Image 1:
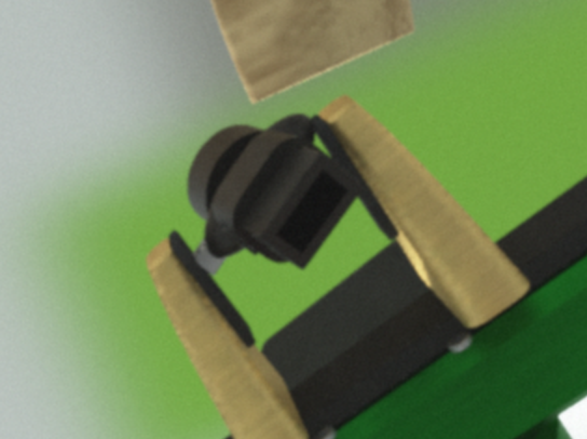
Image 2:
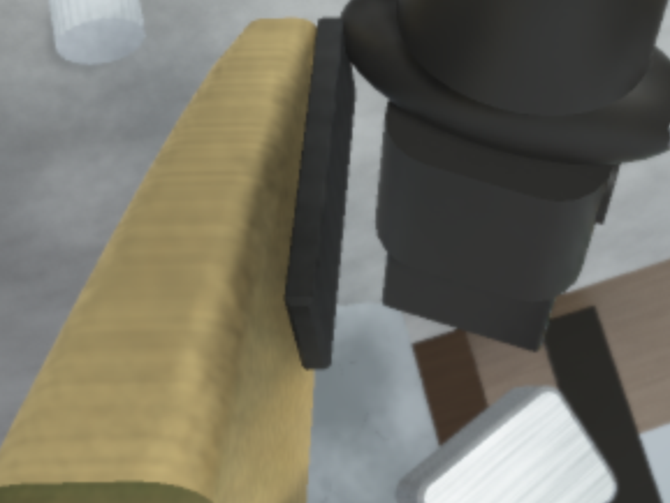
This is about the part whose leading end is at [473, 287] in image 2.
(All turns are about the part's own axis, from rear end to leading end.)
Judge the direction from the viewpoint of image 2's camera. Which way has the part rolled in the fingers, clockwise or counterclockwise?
Clockwise

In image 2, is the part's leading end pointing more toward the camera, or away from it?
Away

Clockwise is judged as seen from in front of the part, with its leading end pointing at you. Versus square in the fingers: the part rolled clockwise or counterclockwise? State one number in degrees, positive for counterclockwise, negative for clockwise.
15.6

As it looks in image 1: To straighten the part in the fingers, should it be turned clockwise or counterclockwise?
Clockwise
